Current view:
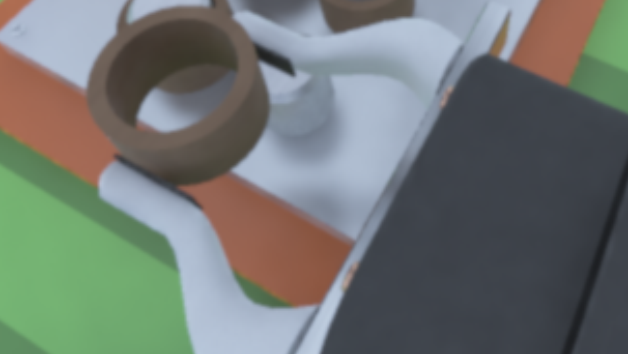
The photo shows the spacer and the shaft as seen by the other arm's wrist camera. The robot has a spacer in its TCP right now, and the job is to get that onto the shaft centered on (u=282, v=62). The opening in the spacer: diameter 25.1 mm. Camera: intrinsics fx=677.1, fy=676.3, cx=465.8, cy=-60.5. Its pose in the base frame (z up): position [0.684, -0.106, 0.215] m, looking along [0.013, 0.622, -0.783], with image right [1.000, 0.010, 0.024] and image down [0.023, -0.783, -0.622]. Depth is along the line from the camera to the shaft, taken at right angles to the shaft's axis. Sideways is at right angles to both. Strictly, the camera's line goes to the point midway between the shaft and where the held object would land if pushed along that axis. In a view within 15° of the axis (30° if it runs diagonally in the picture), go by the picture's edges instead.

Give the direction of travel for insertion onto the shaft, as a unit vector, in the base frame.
[0.00, 0.00, -1.00]
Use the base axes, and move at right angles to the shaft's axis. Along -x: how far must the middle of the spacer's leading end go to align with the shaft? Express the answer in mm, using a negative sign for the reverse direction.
-9.4
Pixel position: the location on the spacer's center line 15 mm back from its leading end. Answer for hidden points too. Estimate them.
(179, 83)
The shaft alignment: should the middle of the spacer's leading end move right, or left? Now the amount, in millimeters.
23.0 mm right
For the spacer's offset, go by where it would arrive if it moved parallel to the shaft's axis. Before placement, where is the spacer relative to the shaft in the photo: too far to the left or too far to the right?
It's too far to the left.
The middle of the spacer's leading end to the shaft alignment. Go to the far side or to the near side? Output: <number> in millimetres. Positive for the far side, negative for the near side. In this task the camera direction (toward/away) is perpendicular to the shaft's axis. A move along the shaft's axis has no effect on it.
+16.8
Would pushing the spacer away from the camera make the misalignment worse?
No
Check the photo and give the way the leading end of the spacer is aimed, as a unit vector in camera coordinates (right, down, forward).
[-0.08, 0.62, 0.78]
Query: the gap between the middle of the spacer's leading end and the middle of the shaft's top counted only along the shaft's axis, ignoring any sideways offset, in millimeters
25.3
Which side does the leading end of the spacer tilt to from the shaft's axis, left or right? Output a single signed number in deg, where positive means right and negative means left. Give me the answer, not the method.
-2.7
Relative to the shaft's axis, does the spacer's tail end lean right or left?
Right
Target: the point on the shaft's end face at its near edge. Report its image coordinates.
(297, 88)
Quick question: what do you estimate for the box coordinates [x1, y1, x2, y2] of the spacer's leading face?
[120, 51, 270, 186]
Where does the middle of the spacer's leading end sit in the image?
(196, 114)
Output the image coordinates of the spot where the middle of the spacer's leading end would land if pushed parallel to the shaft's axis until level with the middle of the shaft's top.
(225, 156)
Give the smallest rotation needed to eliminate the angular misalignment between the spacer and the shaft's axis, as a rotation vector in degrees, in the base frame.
[0, -3, 0]
